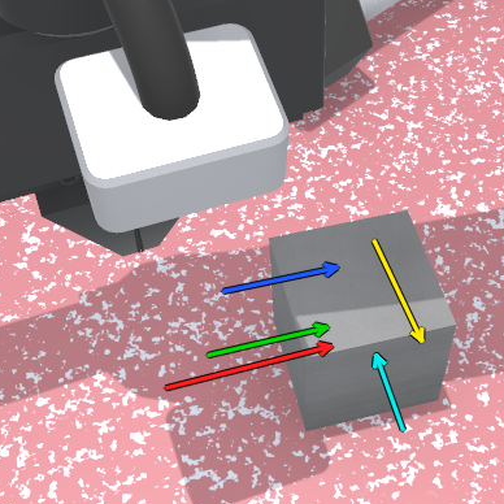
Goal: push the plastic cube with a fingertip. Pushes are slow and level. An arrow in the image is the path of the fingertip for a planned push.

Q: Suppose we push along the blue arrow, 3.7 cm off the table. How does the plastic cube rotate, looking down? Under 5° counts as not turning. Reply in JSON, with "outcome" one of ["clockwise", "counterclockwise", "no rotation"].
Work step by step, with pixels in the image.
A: The push goes from (224, 291) to (336, 267).
In the image, it goes mostly right.
The center of mass is at (356, 321). Projected to the push's height, it's at (357, 303).
The push's line passes above the center of mass.
Pushing right, above the center of mass, turns it clockwise.
Answer: {"outcome": "clockwise"}
